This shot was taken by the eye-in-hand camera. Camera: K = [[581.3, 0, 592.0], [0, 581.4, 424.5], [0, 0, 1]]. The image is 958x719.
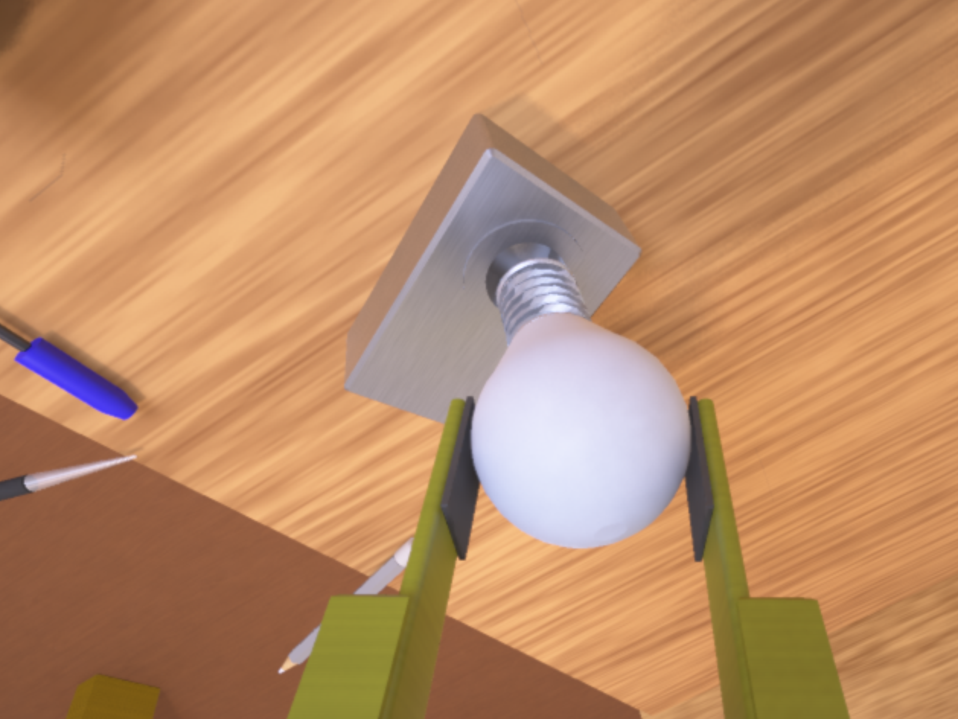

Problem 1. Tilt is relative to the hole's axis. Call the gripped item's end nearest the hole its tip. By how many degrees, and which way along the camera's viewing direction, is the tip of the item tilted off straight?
8° toward the camera
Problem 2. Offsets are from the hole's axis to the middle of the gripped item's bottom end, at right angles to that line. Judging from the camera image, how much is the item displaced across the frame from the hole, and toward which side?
1.9 mm toward the right
